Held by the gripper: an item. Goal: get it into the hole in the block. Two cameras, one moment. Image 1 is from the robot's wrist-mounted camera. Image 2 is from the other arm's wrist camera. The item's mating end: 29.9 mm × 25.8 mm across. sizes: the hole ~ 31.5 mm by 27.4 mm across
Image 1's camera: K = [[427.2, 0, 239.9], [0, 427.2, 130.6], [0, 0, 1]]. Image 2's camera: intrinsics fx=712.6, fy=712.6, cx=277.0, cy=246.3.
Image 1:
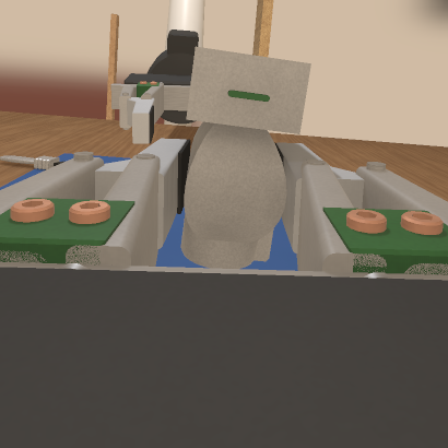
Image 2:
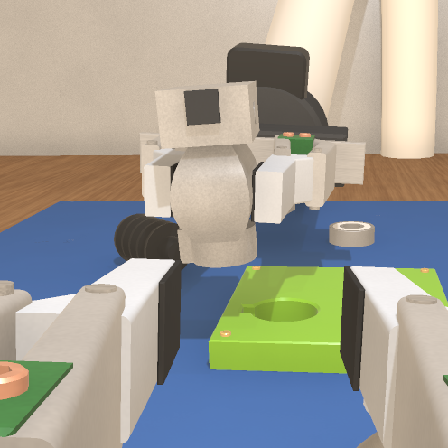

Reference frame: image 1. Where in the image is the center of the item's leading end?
x=218, y=252
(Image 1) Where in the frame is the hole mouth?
x=143, y=327
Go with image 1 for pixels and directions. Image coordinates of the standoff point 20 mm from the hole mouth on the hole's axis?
x=146, y=269
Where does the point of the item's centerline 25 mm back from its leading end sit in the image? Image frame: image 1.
x=228, y=182
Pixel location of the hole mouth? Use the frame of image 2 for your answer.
x=284, y=309
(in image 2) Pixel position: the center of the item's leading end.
x=225, y=258
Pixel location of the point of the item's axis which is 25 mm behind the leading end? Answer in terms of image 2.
x=219, y=196
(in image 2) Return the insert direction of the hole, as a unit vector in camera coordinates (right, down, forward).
[0.02, 0.97, 0.25]
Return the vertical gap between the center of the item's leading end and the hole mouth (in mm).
24
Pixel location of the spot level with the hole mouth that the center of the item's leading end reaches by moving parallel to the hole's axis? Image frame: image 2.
x=227, y=315
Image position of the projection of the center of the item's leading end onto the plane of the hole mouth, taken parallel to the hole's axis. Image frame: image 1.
x=212, y=317
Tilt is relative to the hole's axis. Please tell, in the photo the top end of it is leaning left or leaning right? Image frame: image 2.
left
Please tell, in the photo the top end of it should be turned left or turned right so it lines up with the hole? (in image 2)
right
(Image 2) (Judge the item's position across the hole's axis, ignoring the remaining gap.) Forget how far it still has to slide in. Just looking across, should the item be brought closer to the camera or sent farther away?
farther away
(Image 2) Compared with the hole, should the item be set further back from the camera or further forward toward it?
Further back
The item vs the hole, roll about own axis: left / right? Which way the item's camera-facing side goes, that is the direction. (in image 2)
right
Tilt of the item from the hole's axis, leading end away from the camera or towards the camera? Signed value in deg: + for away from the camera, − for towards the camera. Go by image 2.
0
